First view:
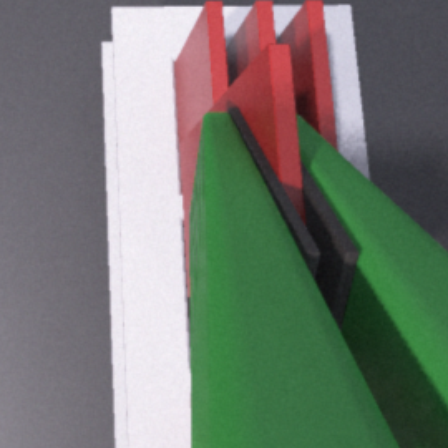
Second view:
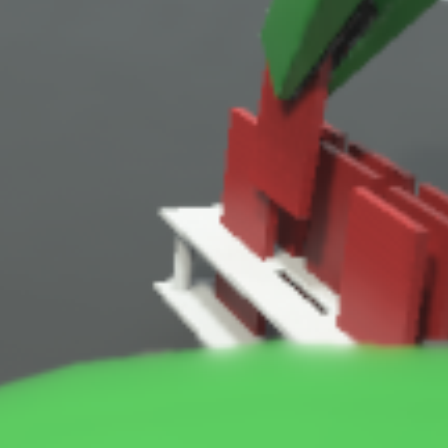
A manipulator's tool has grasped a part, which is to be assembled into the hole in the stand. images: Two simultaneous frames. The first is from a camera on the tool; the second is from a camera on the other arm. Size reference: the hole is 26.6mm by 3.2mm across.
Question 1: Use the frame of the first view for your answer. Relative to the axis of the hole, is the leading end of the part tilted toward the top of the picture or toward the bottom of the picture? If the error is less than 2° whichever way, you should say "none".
none
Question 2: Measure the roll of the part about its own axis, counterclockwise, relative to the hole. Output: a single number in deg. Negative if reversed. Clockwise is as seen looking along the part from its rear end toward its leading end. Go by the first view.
0
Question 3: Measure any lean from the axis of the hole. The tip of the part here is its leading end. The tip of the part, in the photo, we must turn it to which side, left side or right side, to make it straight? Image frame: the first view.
right
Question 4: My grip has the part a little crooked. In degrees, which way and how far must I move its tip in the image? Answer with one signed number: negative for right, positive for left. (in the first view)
-3°
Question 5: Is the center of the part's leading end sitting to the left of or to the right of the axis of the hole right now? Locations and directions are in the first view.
left
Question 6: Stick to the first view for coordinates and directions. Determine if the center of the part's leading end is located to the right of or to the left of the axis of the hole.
left
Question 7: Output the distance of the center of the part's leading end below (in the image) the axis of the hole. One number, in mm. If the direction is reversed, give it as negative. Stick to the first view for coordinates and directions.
-10.2
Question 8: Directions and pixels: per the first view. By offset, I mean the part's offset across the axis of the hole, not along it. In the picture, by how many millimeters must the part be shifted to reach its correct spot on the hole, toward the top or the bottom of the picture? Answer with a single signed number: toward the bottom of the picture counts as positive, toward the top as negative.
+10.2 mm
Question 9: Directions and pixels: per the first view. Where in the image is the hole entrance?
[195, 291]
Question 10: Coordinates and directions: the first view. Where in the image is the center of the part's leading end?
[191, 219]
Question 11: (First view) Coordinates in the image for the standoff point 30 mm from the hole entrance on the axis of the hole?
[233, 270]
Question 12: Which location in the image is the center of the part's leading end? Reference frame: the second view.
[277, 199]
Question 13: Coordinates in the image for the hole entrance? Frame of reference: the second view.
[302, 288]
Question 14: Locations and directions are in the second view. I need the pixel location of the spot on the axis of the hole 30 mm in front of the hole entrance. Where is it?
[317, 160]
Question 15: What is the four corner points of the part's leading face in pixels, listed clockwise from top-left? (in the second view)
[248, 181], [258, 181], [308, 219], [297, 219]
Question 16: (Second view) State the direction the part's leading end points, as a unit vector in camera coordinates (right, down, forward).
[-0.14, 0.97, 0.18]
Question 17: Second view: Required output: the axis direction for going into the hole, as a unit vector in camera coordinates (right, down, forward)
[-0.10, 0.97, 0.20]
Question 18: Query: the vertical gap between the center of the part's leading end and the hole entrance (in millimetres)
17.6 mm
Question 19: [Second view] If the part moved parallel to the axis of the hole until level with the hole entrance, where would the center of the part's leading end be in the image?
[269, 273]
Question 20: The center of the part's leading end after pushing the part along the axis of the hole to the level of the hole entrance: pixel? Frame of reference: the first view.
[173, 235]
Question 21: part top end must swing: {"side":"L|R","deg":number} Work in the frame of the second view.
{"side":"L","deg":2}
